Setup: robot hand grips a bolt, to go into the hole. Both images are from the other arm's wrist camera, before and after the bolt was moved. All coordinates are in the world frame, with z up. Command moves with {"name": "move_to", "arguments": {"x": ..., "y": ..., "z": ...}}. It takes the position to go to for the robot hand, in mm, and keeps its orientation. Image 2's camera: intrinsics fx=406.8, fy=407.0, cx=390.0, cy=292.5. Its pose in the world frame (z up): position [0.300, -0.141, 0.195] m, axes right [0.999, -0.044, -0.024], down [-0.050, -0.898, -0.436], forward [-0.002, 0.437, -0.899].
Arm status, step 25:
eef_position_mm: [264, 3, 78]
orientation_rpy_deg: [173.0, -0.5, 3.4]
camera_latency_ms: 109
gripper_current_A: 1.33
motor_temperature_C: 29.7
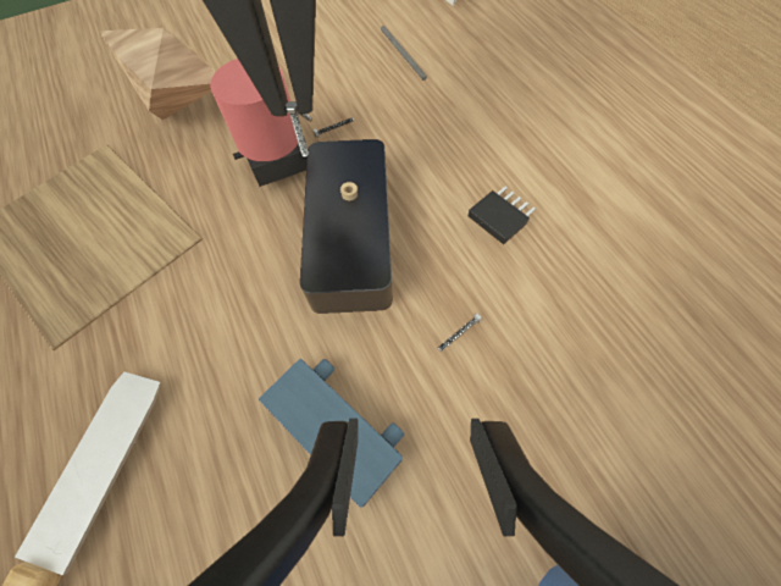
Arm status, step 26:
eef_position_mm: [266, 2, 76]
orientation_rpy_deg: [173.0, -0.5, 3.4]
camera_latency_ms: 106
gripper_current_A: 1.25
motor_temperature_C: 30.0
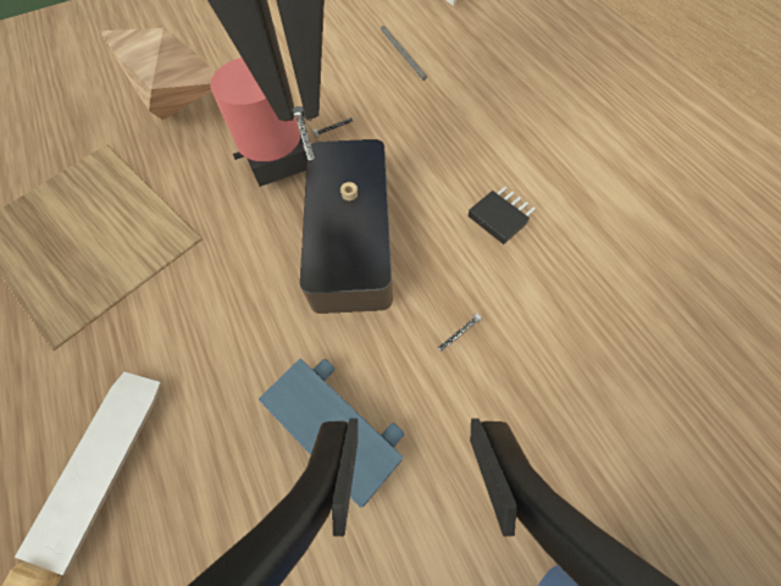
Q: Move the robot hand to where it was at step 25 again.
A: {"name": "move_to", "arguments": {"x": 264, "y": 3, "z": 78}}
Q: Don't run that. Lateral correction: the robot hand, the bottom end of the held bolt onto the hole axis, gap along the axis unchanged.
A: {"name": "move_to", "arguments": {"x": 281, "y": -1, "z": 76}}
